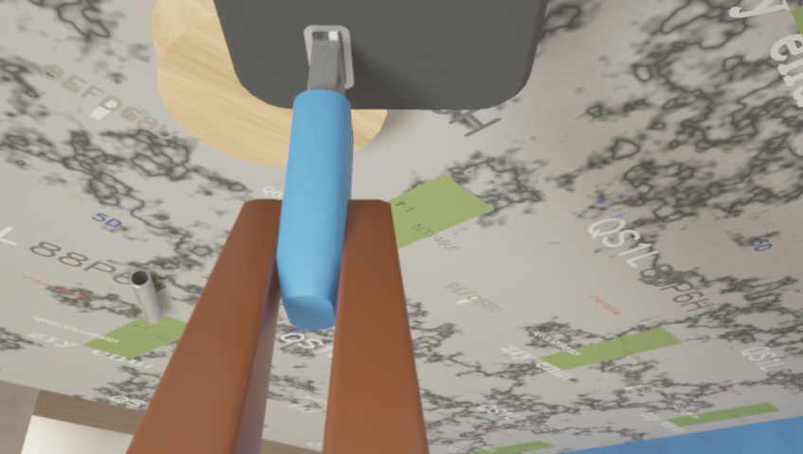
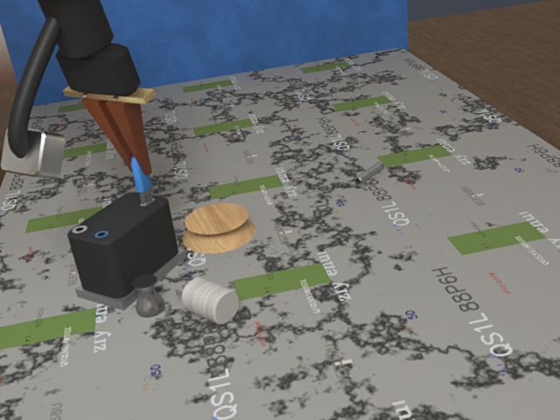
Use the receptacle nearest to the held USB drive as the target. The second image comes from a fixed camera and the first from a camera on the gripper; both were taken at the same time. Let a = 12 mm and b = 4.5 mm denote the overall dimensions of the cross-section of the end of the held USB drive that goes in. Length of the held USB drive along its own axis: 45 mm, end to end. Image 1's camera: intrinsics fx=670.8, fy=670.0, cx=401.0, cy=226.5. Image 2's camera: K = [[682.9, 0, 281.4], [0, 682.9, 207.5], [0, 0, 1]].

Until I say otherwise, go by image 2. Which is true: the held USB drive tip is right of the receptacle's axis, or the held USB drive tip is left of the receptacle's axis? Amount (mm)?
0 mm
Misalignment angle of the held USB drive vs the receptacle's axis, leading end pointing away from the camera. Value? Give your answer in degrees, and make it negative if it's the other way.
0
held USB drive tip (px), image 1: [329, 65]
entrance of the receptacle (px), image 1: [330, 58]
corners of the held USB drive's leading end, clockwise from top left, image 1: [312, 38], [340, 39], [345, 89], [319, 89]
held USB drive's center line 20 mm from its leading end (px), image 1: [321, 162]
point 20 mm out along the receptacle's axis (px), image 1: [322, 154]
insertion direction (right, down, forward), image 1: [0.00, -0.86, 0.50]
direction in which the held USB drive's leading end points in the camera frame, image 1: [0.00, -0.86, 0.50]
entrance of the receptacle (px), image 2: [147, 202]
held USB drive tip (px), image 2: [147, 200]
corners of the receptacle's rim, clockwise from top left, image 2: [141, 204], [149, 198], [153, 199], [145, 205]
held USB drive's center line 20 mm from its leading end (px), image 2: [143, 181]
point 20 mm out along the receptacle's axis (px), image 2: [143, 182]
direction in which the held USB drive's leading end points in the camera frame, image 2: [0.10, 0.88, 0.46]
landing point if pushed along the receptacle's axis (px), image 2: [147, 202]
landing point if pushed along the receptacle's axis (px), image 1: [330, 58]
